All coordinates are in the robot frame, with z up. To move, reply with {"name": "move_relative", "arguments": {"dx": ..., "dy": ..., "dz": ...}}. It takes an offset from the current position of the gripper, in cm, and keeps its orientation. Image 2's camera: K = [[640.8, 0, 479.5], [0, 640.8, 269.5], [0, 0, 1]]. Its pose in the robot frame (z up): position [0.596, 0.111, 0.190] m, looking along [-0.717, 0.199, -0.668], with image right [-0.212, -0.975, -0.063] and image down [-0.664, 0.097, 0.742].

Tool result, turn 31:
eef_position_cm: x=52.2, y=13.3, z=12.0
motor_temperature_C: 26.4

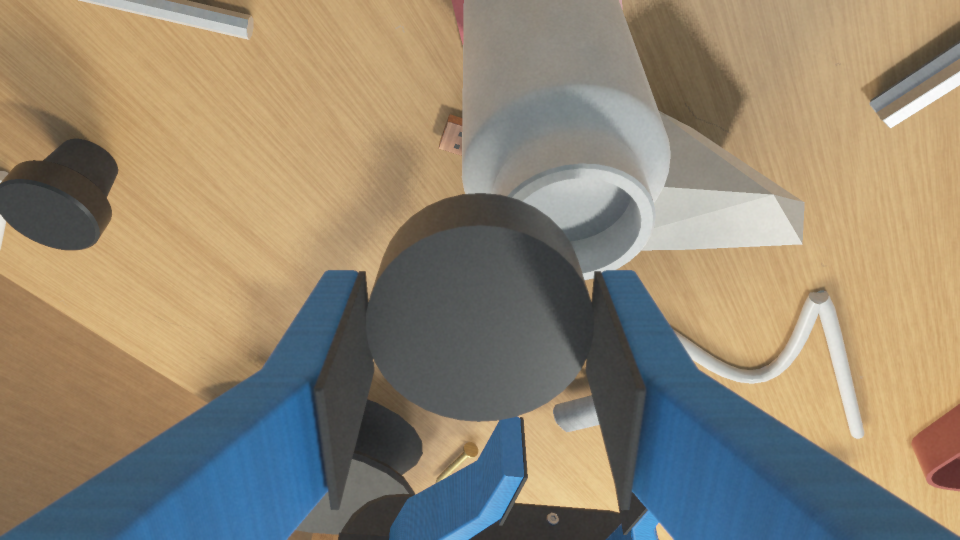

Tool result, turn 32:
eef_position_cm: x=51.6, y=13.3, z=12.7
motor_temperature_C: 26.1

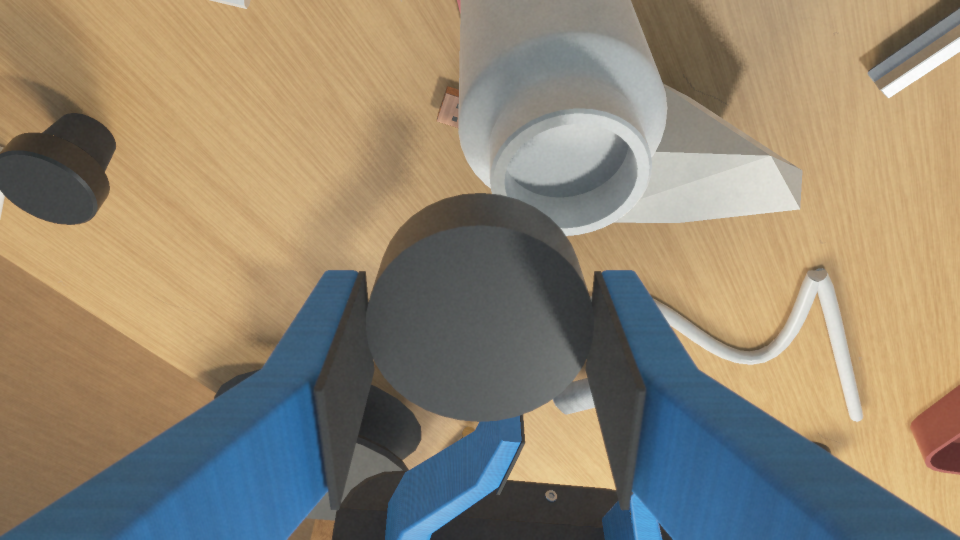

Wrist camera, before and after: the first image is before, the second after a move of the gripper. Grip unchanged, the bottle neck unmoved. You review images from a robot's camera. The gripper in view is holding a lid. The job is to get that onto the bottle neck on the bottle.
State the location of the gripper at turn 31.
x=52.2, y=13.3, z=12.0

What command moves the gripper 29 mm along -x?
{"name": "move_relative", "arguments": {"dx": -2.9, "dy": 0.0, "dz": 0.0}}
